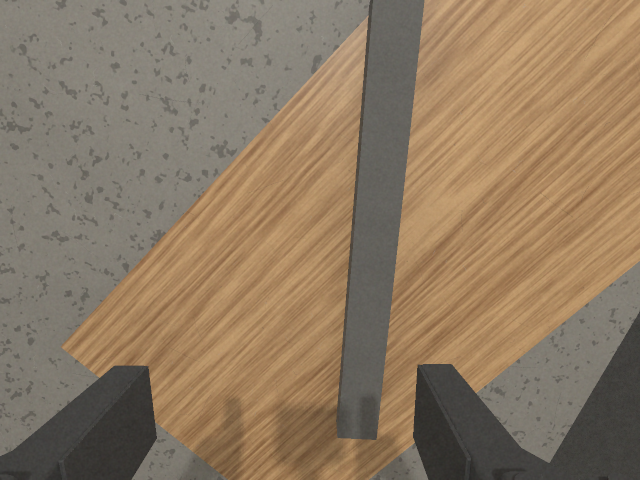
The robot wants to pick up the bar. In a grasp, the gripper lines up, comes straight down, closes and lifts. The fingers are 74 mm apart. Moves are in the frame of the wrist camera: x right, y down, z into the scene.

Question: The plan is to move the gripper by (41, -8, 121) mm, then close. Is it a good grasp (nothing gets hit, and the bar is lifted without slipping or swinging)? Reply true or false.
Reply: true
